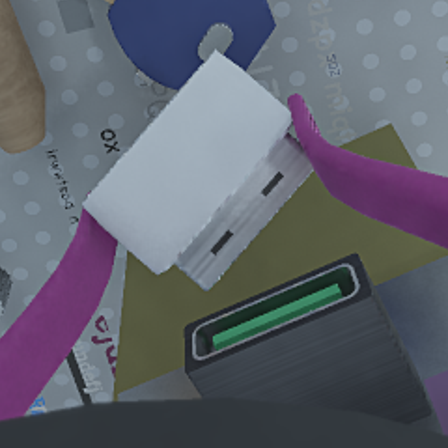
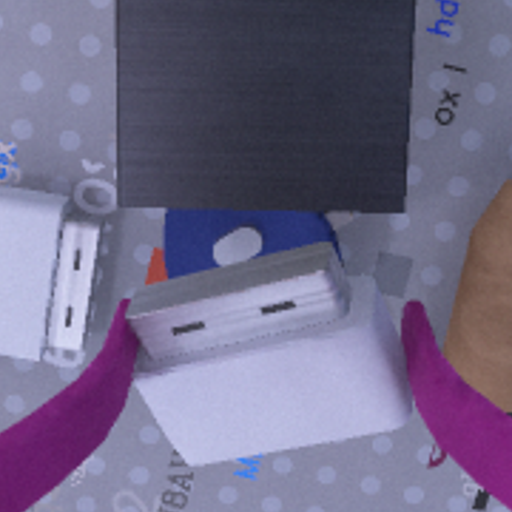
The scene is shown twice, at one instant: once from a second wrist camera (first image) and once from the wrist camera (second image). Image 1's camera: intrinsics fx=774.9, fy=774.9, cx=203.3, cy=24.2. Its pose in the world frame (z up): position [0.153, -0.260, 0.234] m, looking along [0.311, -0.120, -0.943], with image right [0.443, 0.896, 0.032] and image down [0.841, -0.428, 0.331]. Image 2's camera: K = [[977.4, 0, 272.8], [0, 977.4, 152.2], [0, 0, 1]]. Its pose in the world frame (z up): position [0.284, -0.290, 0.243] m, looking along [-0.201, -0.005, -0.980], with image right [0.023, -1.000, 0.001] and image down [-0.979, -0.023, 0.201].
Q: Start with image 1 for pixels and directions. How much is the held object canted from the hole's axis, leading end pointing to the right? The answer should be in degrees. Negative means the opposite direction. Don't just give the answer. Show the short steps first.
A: Leading end at (262, 222)
20 mm back along its center line: (184, 155)
If it were straight, that would be at (217, 141)
The difference has a component of 35.1 px to the left
At about 5.27 px/mm, that's 35.1 / 5.27 = 6.7 mm
Its tail end leans asin(6.7 / 20) = 20° that way, so its leading end points to the right
Final answer: 20
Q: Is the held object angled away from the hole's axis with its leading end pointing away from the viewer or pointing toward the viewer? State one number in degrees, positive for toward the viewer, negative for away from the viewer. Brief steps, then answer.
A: If it were straight, the held object would be seen about 57° from end-on
It's seen about 78° from end-on
Its tail end leans 78 - 57 = 21° away from the viewer, so its leading end points toward the viewer
Final answer: 21
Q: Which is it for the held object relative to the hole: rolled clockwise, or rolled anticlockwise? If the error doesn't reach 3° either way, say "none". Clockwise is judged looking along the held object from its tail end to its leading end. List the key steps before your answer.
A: Across its leading end, its midline runs from (206, 287) to (317, 158)
Matched to the hole, that would run from (206, 281) to (319, 162)
So it's rolled about 12° anticlockwise
Final answer: Anticlockwise
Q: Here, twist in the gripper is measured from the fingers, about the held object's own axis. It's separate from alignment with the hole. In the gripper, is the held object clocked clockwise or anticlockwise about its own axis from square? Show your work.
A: Across its leading end, its midline runs from (206, 287) to (317, 158)
Square in the fingers, that would run from (206, 282) to (319, 161)
So it's rolled about 9° anticlockwise
Final answer: Anticlockwise
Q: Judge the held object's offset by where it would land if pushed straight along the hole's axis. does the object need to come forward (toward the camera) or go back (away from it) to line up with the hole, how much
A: forward, 5.9 mm
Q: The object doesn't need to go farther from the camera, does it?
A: No, it doesn't.
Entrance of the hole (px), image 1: (273, 311)
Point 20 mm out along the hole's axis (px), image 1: (228, 232)
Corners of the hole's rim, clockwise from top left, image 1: (195, 329), (348, 264), (357, 291), (196, 359)
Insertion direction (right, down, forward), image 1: [0.44, 0.84, 0.31]
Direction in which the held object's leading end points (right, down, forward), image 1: [0.75, 0.66, -0.01]
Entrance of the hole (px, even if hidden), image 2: (261, 198)
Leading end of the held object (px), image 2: (226, 279)
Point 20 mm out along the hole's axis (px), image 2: (258, 334)
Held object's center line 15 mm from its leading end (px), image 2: (264, 353)
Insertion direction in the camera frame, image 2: [0.02, -0.98, -0.20]
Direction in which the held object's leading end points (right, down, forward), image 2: [-0.37, -0.82, -0.42]
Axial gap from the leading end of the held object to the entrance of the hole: 14.3 mm
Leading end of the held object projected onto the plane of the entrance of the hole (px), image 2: (227, 185)
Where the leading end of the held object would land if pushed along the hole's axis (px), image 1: (292, 277)
